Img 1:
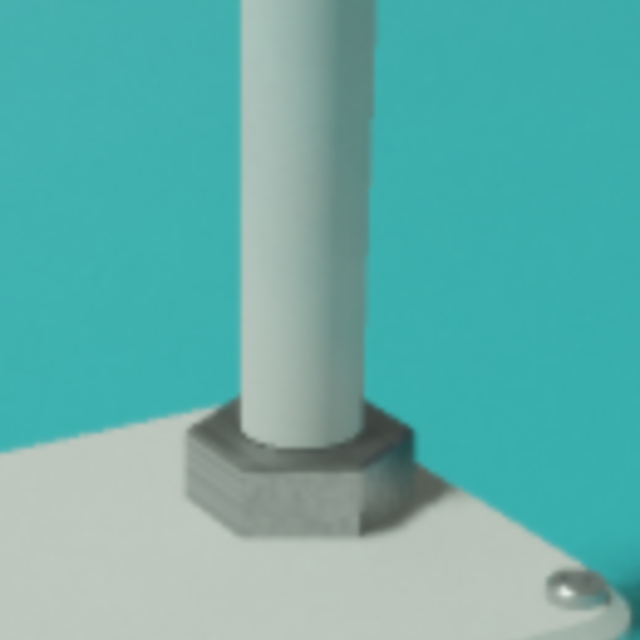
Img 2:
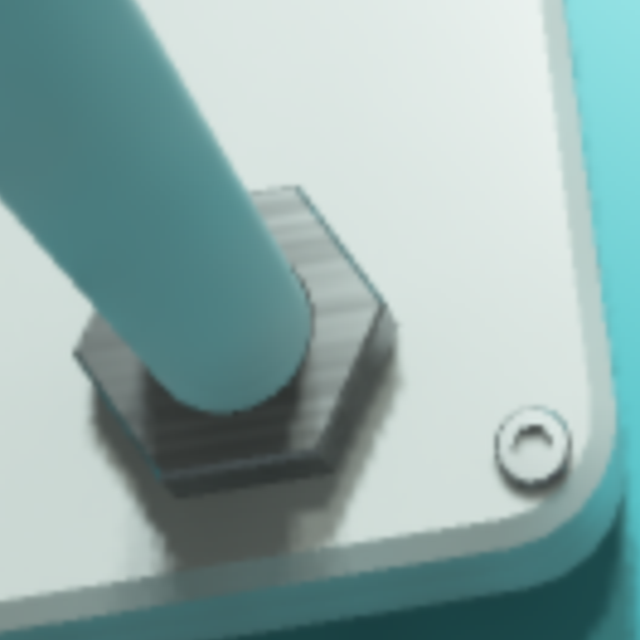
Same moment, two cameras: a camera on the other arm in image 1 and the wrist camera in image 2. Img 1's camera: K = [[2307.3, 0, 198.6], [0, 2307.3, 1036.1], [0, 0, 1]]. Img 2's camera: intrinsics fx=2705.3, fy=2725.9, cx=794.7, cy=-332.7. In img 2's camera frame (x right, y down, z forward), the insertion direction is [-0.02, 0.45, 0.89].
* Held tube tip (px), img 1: (301, 425)
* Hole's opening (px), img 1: (300, 427)
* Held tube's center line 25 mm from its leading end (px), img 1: (307, 119)
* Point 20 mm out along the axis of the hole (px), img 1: (304, 186)
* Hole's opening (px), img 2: (229, 327)
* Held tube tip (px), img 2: (228, 328)
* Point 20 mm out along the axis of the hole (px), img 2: (170, 243)
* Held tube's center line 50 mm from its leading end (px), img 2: (47, 76)
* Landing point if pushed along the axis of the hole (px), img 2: (228, 329)
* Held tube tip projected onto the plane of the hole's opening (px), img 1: (301, 426)

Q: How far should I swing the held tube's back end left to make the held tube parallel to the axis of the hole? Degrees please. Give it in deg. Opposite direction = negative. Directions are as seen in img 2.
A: 0

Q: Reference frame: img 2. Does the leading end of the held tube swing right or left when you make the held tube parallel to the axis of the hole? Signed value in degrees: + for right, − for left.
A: 0

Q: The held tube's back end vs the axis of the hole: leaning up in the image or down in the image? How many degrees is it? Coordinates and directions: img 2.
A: 0 degrees

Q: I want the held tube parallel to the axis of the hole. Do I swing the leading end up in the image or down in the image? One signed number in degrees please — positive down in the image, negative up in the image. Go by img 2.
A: 0
